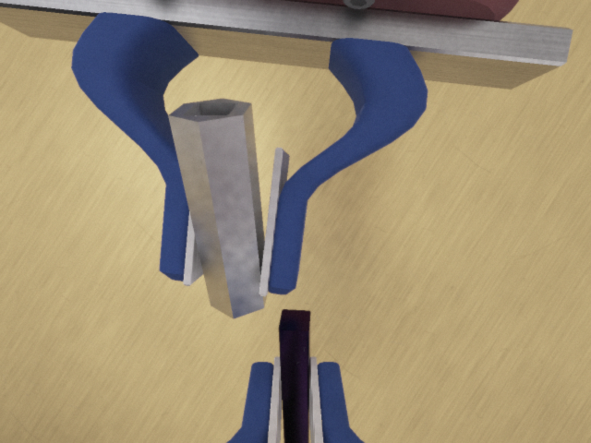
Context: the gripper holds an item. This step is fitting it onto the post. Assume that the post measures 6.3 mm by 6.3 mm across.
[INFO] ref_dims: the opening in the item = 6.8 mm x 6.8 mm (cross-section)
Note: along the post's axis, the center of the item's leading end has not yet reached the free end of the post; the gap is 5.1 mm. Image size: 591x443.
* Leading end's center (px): (240, 296)
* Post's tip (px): (295, 319)
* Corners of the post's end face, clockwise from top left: (282, 309), (310, 310), (309, 331), (278, 329)
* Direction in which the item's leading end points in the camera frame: [0.03, 0.84, 0.54]
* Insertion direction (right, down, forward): [0.01, 0.89, 0.45]
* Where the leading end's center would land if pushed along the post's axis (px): (242, 315)
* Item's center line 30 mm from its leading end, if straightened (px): (226, 157)
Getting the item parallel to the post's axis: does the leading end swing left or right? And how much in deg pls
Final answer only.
Left, 2°
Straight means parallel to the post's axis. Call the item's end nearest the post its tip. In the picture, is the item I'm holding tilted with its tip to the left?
No
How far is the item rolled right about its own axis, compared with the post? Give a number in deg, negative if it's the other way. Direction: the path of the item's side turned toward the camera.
0
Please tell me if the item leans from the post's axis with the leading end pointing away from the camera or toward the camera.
Away
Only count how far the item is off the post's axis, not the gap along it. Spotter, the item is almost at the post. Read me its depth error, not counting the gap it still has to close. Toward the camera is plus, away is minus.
-3 mm
